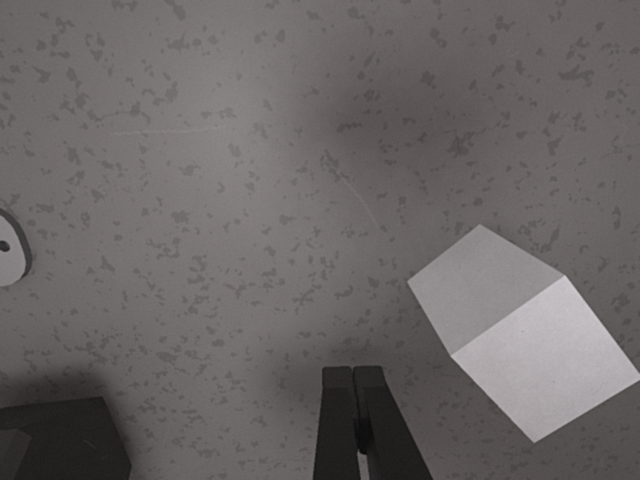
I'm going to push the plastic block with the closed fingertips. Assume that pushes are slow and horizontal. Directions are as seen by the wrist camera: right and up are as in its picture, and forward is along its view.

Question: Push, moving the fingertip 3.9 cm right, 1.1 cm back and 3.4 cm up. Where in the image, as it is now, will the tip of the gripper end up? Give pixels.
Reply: (483, 288)

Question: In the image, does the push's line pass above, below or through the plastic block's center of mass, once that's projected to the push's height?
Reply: Above it

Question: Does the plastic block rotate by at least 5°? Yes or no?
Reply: Yes
